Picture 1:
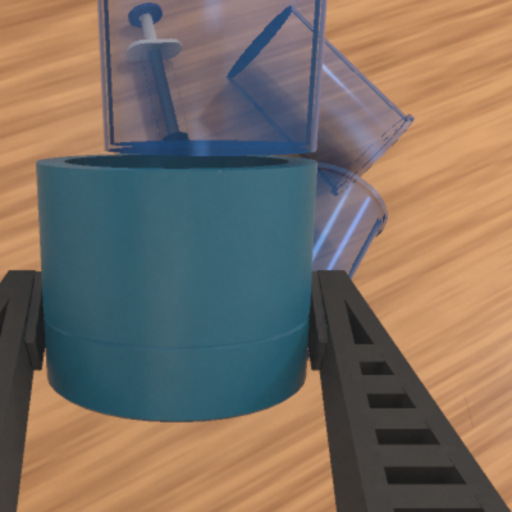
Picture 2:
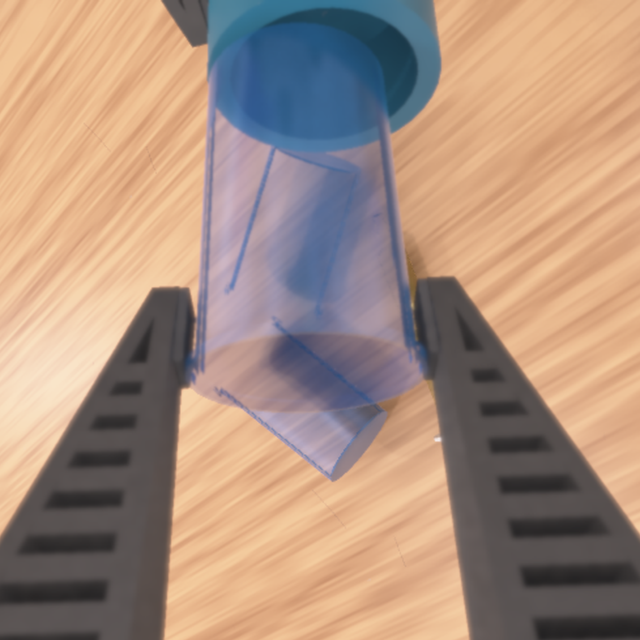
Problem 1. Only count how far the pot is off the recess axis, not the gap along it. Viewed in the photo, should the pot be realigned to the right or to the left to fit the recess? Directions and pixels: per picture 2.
Right
